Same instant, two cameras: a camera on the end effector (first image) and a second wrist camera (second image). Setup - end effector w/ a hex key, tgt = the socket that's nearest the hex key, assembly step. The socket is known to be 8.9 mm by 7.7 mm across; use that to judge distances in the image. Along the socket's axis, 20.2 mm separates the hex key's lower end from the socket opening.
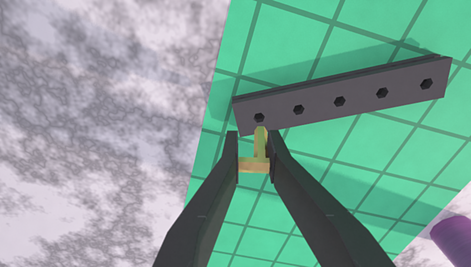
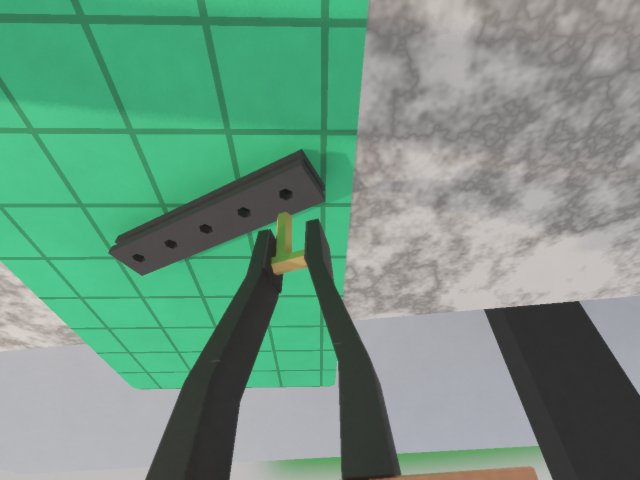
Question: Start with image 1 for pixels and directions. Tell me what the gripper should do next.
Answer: Tilt the hex key's back end 6° right and 4° towards the camera, pivoting on its tip. Turn it 12° counterclockwise, as seen from its back end. Move the hex key 0.8 mm right. Then push it straight in.
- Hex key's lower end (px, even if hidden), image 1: [260, 130]
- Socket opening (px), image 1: [259, 117]
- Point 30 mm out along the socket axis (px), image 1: [263, 137]
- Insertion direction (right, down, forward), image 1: [0.00, -0.48, 0.88]
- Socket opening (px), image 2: [285, 194]
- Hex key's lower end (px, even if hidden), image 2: [284, 217]
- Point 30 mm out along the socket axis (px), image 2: [282, 230]
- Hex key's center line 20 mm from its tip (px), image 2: [283, 241]
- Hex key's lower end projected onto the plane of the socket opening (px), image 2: [287, 194]
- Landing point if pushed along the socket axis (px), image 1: [258, 118]
